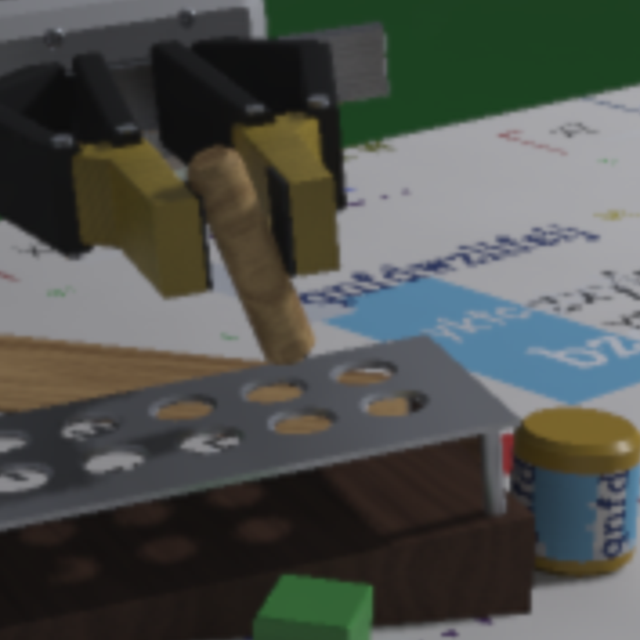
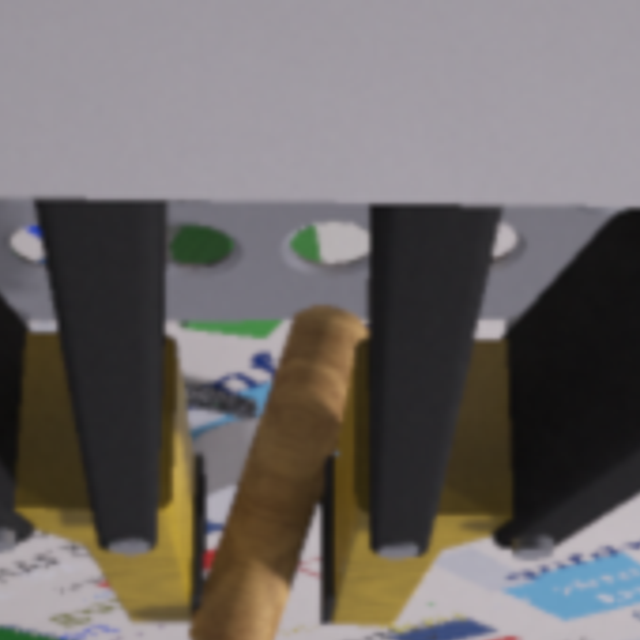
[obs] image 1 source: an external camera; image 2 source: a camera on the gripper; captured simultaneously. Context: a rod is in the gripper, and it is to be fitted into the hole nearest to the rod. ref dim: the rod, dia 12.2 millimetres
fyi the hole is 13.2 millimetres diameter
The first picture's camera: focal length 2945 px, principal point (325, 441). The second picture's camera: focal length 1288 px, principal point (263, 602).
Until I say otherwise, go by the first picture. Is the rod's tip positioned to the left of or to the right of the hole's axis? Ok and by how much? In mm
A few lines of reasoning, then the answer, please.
Tip at (292, 354), hole at (302, 420)
Gap along the axis ≈ 13.9 mm
Pushed straight in, it lands at (298, 412)
Its miss has a component of 3.5 px to the left
Scale that way ≈ 4.47 px/mm
Offset = 3.5 / 4.47 = 0.8 mm
Final answer: 0.8 mm left
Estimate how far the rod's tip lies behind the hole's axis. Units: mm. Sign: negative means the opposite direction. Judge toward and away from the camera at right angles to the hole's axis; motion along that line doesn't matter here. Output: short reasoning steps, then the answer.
The first picture: tip at (292, 354), hole at (302, 420)
The second picture: tip at (336, 316), hole at (332, 250)
Let g be the gap along the axis, d the offset away from the first picture's camera, and s the offset to the right in the first picture
s ≈ -0.8 mm
In the first picture it looks 14.9 mm out along the axis: 0.93 g + 0.37 d = 14.9
In the second picture it looks 9.4 mm out along the axis: 0.87 g - 0.48 d + 0.14 s = 9.4
Solving: g = 13.9 mm, d = 5.4 mm
Final answer: 5.4
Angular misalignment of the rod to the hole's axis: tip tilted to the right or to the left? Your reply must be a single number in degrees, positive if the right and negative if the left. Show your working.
Tip at (292, 354)
50 mm back along its center line: (215, 171)
If it were straight, that would be at (272, 138)
The difference has a component of 59.4 px to the left
At about 4.65 px/mm, that's 59.4 / 4.65 = 12.8 mm
Its rear end leans asin(12.8 / 50) = 15° that way, so its tip points to the right
Final answer: 15
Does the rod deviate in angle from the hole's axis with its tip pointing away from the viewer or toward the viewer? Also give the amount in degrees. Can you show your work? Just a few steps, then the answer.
If it were straight, the rod would be seen about 70° from end-on
It's seen about 58° from end-on
Its rear end leans 70 - 58 = 12° toward the viewer, so its tip points away from the viewer
Final answer: 12° away
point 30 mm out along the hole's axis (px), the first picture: (290, 294)
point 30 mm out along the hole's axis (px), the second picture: (332, 432)
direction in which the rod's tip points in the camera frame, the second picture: [0.31, -0.95, 0.09]
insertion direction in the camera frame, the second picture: [0.01, -0.97, 0.25]
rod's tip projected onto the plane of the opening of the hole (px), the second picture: (336, 232)
